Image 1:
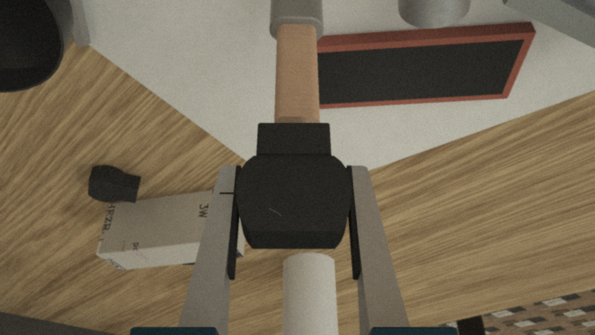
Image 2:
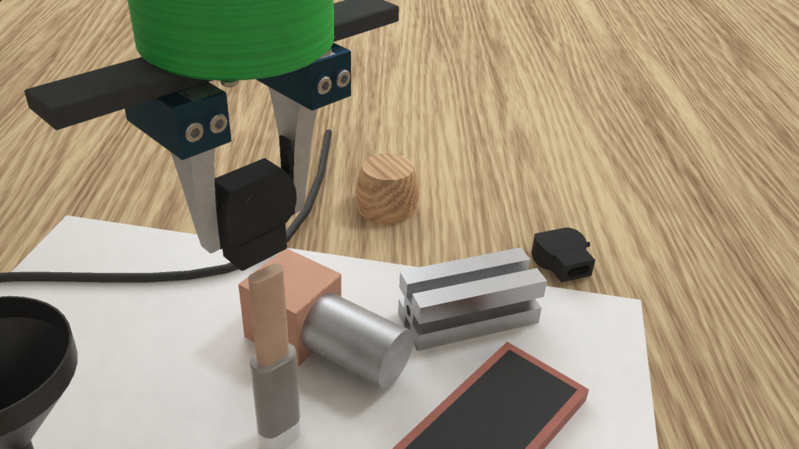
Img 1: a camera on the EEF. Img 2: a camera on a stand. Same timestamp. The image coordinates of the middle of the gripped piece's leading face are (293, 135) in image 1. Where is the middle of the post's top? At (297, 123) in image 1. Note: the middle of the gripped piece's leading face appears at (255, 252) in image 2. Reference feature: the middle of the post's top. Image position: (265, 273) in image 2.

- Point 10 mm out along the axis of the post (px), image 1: (297, 148)
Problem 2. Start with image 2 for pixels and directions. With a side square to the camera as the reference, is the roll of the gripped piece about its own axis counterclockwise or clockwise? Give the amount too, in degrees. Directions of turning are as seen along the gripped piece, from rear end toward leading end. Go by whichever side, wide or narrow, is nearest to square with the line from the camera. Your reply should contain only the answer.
32° counterclockwise
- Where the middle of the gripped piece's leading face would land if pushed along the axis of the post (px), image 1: (293, 114)
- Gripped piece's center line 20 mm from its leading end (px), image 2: (251, 208)
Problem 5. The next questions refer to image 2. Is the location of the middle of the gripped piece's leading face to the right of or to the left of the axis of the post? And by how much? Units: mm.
3.1 mm left
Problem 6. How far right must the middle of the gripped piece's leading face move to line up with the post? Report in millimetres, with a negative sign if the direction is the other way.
3.1
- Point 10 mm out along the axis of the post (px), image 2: (264, 252)
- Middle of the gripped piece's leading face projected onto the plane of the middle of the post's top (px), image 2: (257, 269)
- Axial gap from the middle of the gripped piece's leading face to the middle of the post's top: 8.2 mm
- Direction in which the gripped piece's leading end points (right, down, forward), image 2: [-0.04, 0.81, 0.58]
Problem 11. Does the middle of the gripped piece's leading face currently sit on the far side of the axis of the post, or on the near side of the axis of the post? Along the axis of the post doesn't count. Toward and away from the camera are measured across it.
Far side
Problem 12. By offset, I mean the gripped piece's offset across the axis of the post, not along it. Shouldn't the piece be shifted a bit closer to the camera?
Yes
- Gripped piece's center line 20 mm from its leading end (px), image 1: (293, 192)
